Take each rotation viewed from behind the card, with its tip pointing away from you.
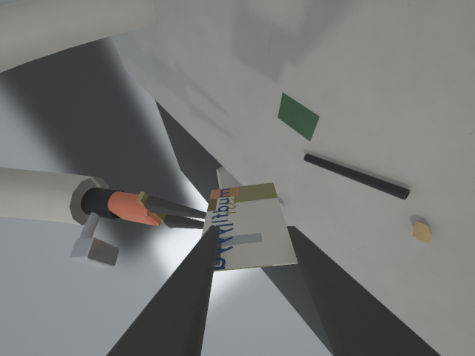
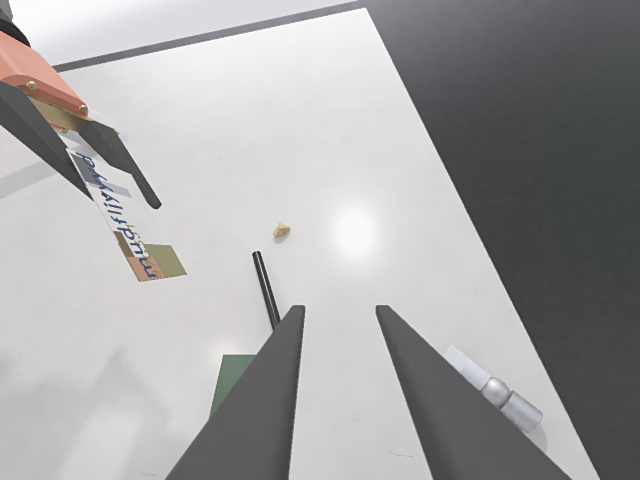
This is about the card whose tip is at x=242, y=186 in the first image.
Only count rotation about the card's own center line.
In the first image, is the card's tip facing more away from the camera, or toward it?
away
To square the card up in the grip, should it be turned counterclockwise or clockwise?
clockwise
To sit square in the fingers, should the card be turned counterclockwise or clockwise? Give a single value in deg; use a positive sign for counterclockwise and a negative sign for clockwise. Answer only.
-8
